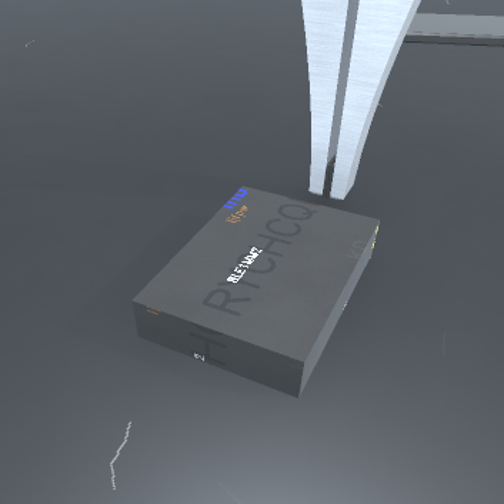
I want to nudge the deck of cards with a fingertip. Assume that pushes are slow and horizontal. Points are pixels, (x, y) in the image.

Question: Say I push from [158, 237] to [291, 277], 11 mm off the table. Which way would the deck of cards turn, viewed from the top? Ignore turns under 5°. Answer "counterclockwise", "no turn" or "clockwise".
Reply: no turn
